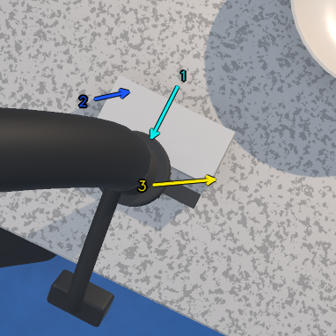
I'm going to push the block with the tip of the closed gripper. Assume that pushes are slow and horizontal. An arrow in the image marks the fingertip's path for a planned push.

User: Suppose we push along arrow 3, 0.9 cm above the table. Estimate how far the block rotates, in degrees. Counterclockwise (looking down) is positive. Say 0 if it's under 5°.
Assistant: 10
